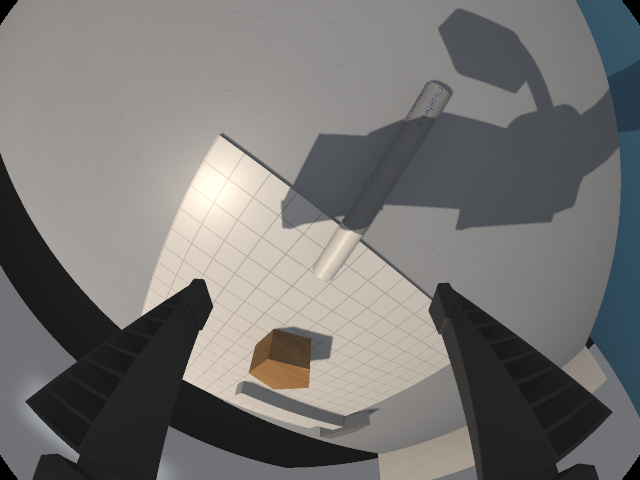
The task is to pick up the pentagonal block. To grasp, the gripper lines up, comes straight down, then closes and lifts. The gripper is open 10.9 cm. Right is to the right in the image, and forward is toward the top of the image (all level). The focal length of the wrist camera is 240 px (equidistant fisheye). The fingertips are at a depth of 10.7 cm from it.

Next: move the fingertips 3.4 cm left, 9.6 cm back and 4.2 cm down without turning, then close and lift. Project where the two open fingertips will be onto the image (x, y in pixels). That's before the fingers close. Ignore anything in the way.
[222, 341] and [345, 349]

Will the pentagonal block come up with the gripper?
No
